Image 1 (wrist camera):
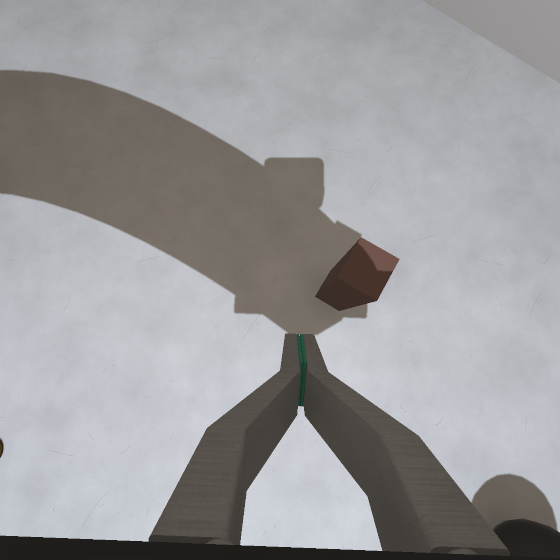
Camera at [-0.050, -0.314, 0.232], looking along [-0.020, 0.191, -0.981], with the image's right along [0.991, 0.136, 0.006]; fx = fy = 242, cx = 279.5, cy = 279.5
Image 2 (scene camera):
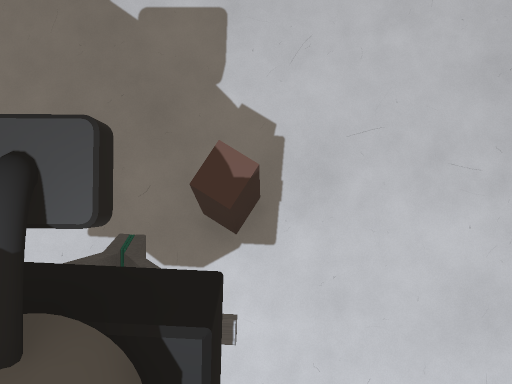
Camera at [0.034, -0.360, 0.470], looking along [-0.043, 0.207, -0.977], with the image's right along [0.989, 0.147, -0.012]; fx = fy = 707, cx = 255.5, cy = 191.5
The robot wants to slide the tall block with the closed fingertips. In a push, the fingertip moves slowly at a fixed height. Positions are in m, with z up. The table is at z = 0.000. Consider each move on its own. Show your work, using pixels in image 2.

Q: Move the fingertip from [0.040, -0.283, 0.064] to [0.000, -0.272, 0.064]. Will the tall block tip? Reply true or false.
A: Center of mass: [228, 191]
Path: [292, 213] to [228, 185]
The push is 0.064 m up, and the edge of the base is 0.014 m past the center of mass.
Tipping takes table friction over about 0.2, and most tables have more.
Answer: true

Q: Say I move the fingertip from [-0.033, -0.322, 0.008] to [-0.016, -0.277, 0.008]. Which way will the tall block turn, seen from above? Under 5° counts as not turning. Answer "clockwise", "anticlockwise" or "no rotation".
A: Center of mass: [228, 191]
Path: [171, 270] to [207, 207]
Looking along the push, its line passes 0.013 m left of the center of mass.
Pushing on the left turns it clockwise.
Answer: clockwise
